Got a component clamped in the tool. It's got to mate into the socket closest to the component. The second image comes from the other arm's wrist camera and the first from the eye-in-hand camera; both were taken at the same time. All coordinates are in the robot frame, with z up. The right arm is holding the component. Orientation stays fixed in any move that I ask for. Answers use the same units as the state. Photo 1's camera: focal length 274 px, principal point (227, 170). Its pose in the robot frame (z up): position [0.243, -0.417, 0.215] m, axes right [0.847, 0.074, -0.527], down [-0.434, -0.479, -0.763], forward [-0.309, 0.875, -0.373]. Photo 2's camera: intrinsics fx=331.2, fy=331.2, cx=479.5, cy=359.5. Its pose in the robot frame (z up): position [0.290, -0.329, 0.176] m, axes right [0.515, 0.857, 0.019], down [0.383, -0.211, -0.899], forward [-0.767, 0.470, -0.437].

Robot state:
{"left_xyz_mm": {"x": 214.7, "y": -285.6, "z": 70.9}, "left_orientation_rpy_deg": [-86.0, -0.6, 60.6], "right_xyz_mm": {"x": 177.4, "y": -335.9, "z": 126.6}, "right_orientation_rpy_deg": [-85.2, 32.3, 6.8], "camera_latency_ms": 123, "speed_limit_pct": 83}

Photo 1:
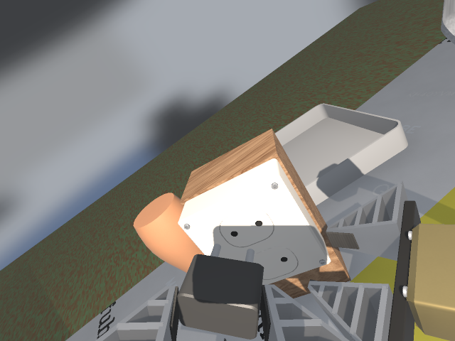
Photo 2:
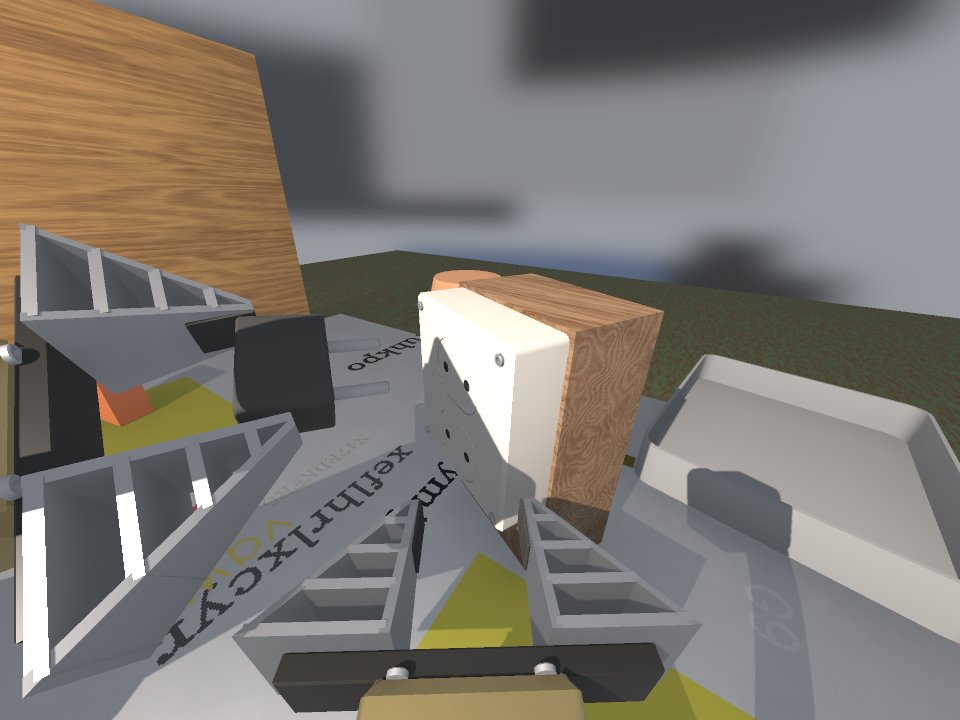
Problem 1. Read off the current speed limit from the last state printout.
83%
